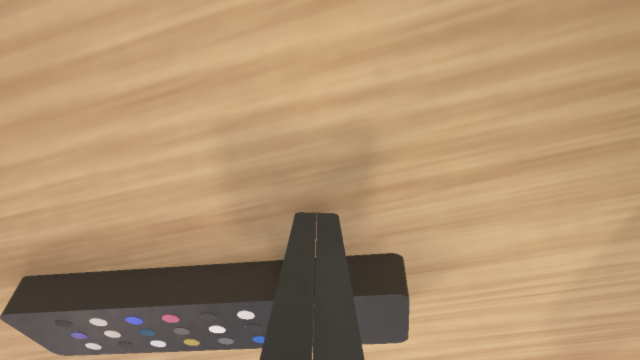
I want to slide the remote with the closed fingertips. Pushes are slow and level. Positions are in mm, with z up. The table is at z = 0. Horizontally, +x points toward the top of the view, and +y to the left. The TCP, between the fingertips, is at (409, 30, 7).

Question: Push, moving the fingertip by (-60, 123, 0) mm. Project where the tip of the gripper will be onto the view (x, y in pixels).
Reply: (41, 301)

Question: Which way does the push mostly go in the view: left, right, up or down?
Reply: left

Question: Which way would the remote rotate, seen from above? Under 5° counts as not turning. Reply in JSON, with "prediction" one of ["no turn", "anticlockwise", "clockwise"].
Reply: {"prediction": "anticlockwise"}

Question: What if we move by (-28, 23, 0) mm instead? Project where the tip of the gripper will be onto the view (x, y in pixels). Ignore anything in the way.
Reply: (257, 266)

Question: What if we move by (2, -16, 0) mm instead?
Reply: (363, 219)

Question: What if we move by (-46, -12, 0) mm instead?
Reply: (346, 291)
